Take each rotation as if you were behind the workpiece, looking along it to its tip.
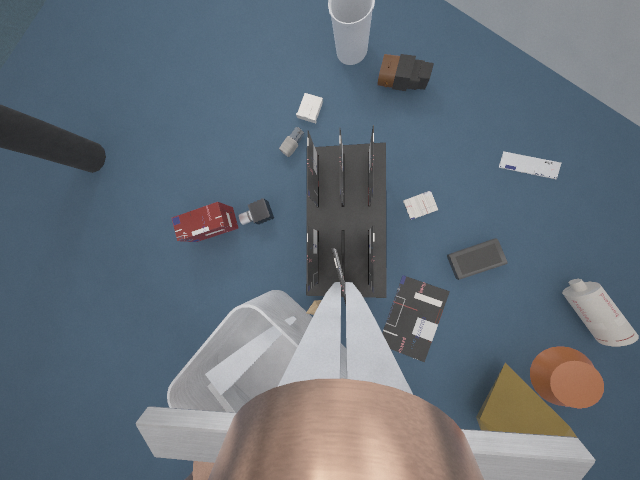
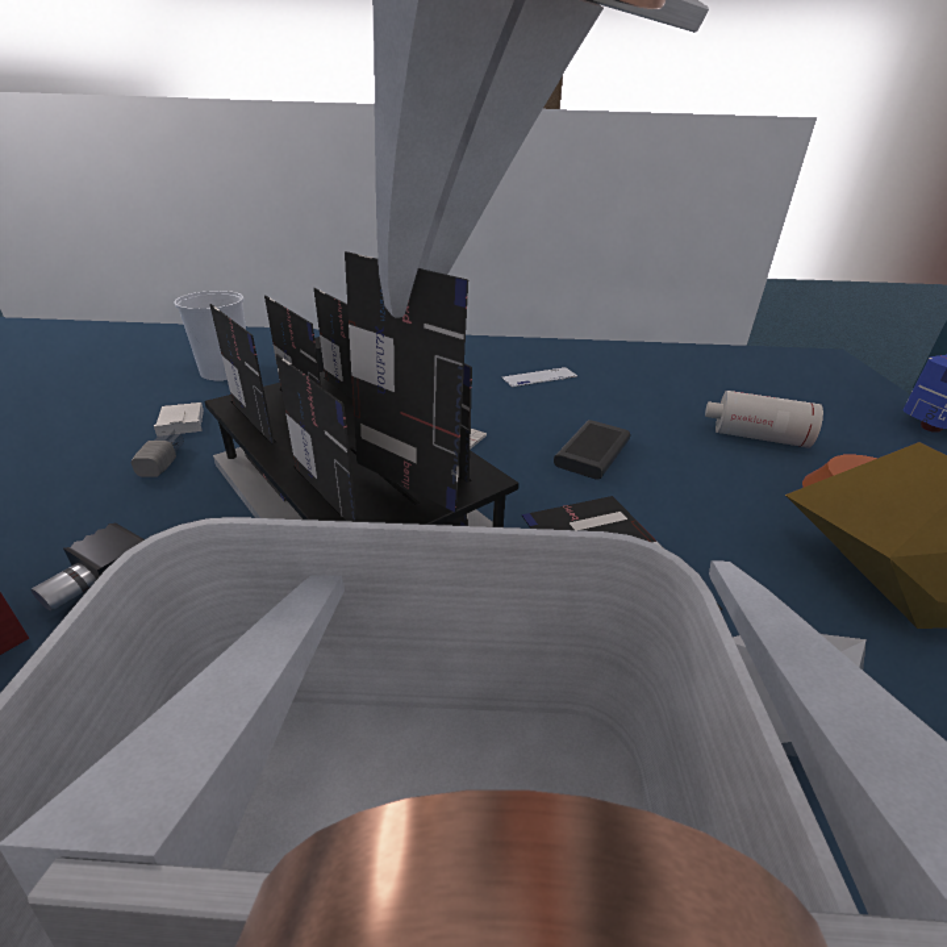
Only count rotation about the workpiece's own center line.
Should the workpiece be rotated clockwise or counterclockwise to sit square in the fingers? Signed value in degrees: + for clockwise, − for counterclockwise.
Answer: +14.0
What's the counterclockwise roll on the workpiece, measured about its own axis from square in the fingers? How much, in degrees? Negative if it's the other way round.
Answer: +14.0
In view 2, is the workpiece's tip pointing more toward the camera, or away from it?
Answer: away
